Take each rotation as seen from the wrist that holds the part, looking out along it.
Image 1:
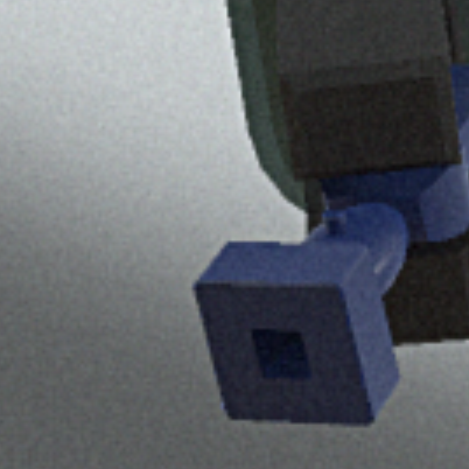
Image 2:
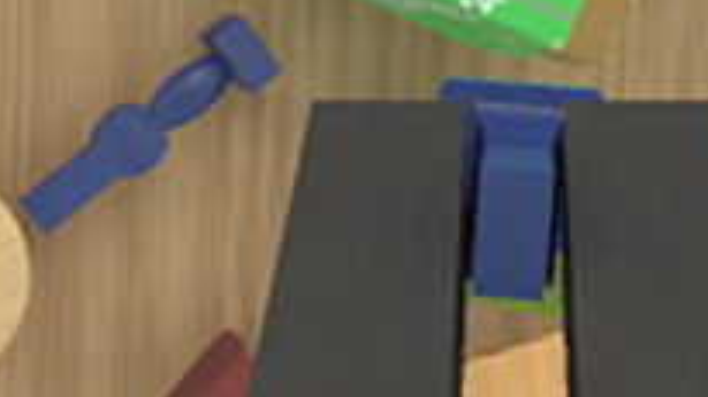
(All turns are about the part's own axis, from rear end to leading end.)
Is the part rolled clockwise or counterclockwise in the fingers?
Clockwise
